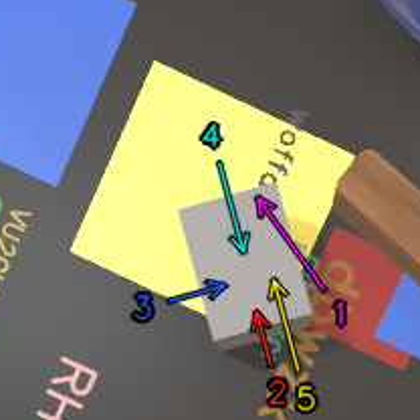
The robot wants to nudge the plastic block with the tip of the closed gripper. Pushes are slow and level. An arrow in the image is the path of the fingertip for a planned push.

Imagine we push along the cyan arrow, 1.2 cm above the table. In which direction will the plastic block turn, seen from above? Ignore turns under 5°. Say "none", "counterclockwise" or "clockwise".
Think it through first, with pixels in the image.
The push goes from (219, 162) to (243, 251).
In the image, it goes mostly down.
The center of mass is at (246, 272). Projected to the push's height, it's at (247, 276).
The push's line passes through the center of mass.
Pushing down, through the center of mass, slides it with almost no turn.
Answer: none
